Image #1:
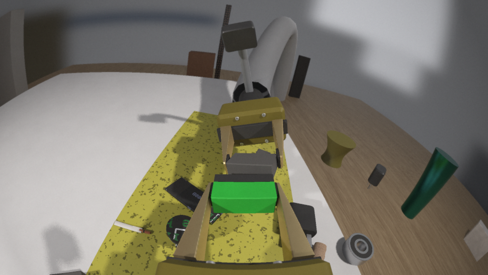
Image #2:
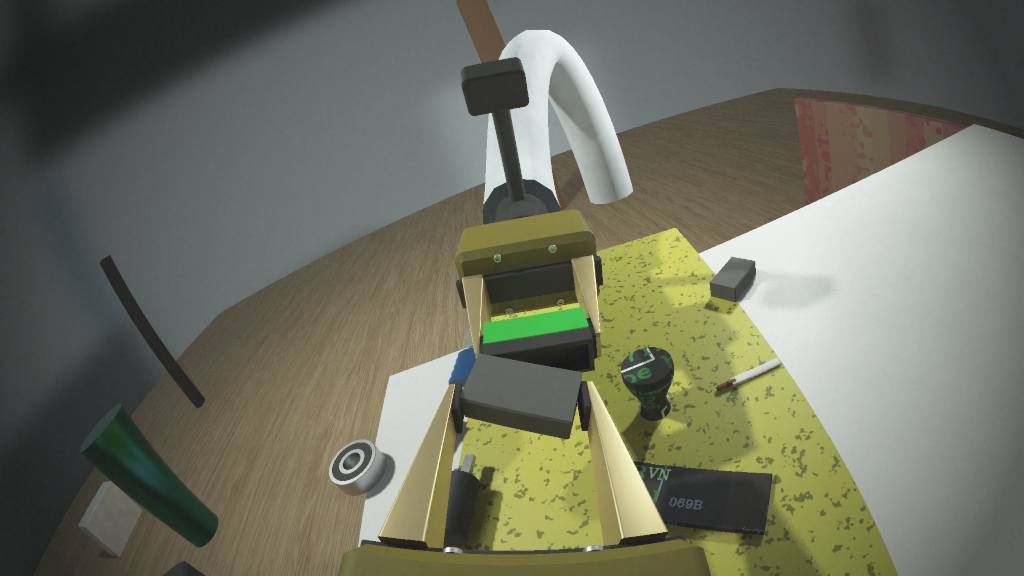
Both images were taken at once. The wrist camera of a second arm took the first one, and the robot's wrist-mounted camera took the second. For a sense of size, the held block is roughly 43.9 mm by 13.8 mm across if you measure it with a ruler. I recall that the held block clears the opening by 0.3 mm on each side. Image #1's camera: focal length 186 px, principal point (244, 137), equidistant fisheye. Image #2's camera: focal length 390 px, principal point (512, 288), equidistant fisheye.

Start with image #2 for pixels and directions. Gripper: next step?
Swing the held block's back end 19° right and 10° to the near side, pivoting on its leading end. Twist it 9° counterclockwise, as seen from its back end. Move the held block 5 mm right and 4 mm to the far side. Then push it straight in.

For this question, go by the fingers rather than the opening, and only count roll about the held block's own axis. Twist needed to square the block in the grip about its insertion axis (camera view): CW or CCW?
CW

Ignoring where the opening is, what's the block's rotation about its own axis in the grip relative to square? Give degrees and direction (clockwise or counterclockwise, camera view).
2° counterclockwise
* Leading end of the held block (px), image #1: (248, 171)
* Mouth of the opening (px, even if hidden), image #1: (243, 182)
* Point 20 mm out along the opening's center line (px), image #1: (243, 168)
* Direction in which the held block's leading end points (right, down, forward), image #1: [-0.33, 0.33, -0.88]
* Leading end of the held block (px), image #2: (530, 372)
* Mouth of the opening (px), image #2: (540, 364)
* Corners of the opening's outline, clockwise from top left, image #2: (488, 359), (588, 343), (590, 368), (494, 383)
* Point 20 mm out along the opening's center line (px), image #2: (543, 395)
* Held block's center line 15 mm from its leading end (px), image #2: (520, 400)
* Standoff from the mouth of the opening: 10 mm
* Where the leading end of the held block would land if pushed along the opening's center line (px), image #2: (529, 357)
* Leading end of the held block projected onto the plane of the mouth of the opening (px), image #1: (249, 178)

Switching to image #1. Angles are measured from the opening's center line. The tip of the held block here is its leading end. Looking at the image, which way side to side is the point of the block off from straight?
Left
